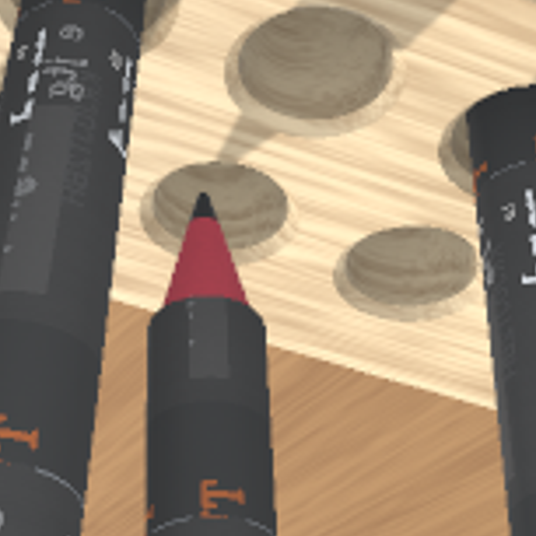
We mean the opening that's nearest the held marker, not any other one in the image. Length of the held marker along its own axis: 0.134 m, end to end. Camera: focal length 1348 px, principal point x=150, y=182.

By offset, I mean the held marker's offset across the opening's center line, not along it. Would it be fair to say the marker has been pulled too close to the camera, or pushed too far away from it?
pulled
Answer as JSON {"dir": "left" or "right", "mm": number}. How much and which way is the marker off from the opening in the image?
{"dir": "left", "mm": 2}
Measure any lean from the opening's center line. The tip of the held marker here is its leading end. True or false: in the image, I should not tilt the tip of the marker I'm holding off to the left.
True
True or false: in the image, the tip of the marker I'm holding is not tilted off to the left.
False
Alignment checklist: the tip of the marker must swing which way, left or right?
right
